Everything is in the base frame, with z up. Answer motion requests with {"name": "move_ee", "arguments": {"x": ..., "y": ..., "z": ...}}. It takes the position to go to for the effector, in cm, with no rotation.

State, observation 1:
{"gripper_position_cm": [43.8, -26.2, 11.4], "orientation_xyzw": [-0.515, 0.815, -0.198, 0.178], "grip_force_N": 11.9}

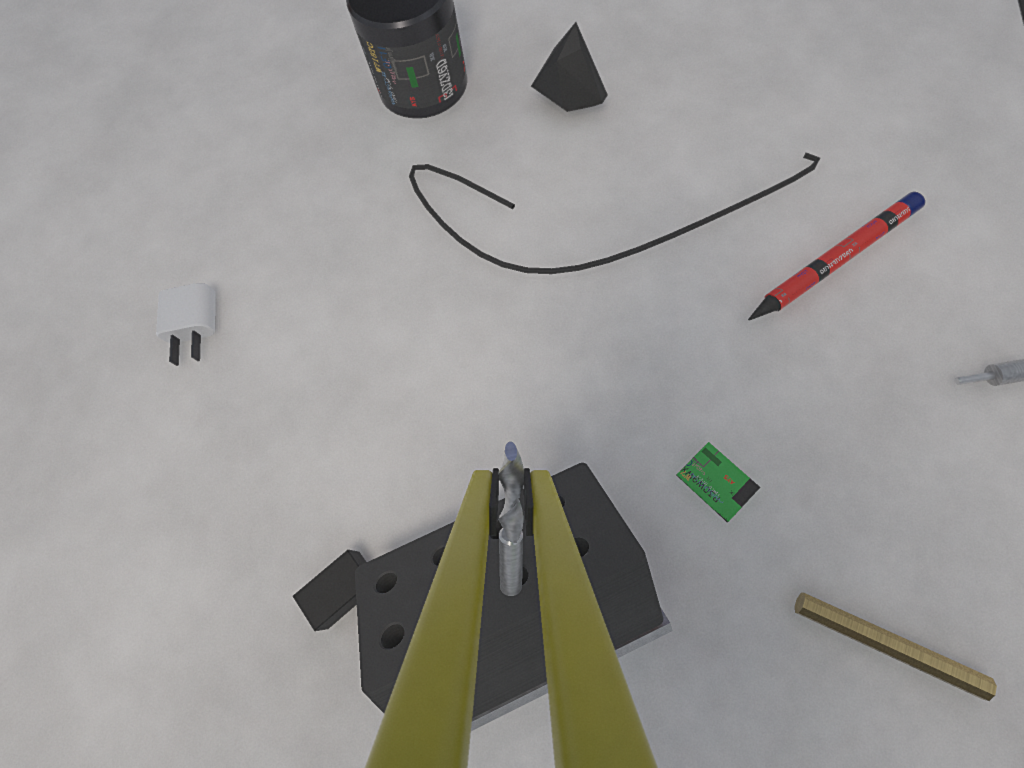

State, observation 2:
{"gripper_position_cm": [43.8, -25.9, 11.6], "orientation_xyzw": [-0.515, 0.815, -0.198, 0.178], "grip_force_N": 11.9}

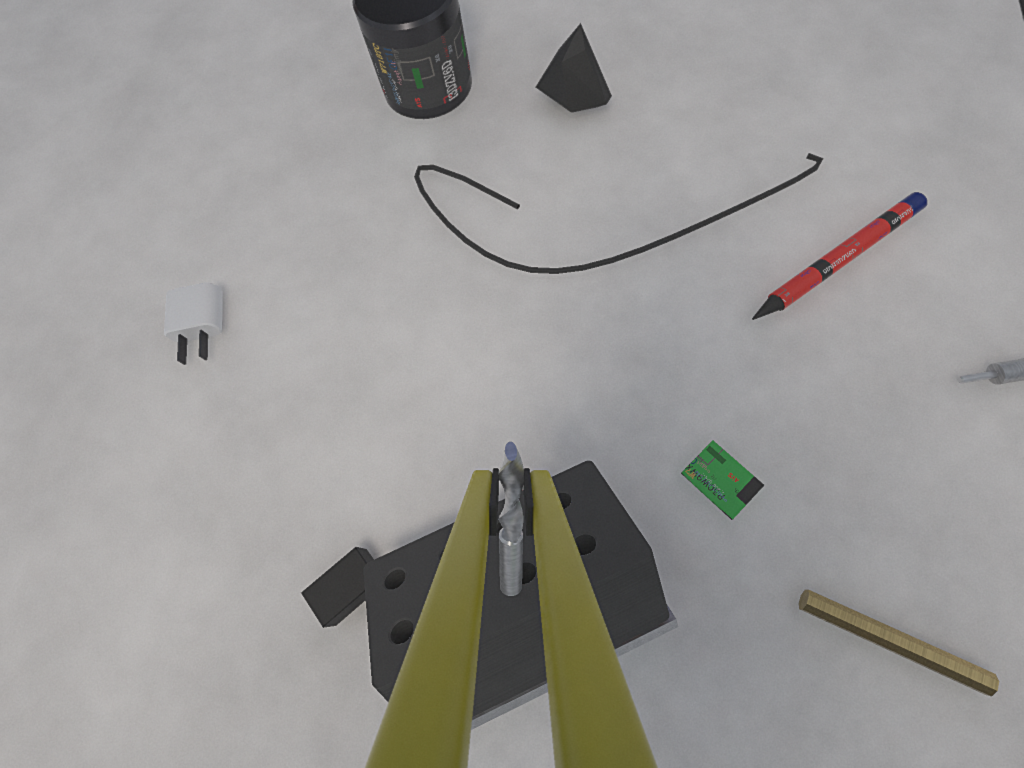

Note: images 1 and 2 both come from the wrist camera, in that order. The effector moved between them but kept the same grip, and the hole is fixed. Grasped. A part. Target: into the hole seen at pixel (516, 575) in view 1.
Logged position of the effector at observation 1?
[43.8, -26.2, 11.4]

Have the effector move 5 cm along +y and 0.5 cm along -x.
{"name": "move_ee", "arguments": {"x": 43.3, "y": -20.9, "z": 11.6}}

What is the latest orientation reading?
[-0.515, 0.815, -0.198, 0.178]
